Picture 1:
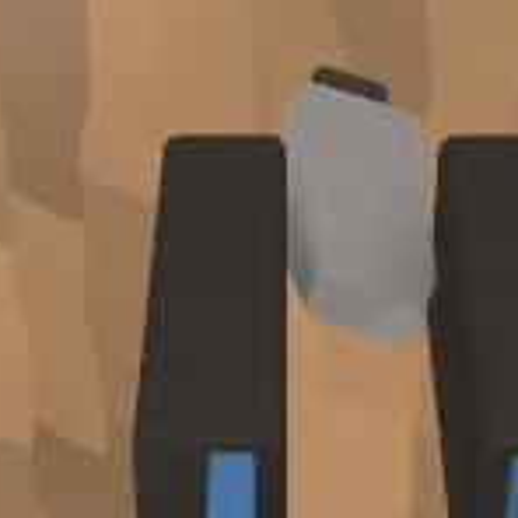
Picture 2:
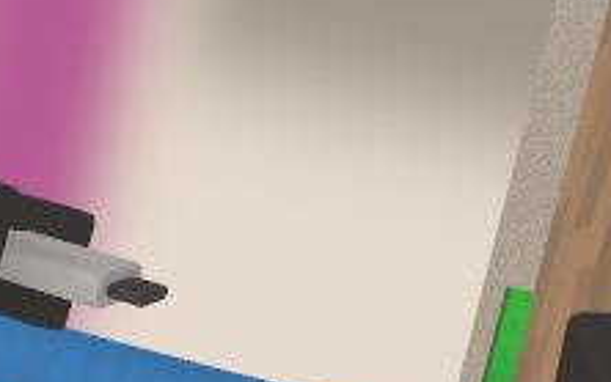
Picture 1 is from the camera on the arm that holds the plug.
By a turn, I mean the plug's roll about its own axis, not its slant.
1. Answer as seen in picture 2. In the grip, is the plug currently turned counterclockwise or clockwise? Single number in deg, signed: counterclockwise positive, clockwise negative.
20
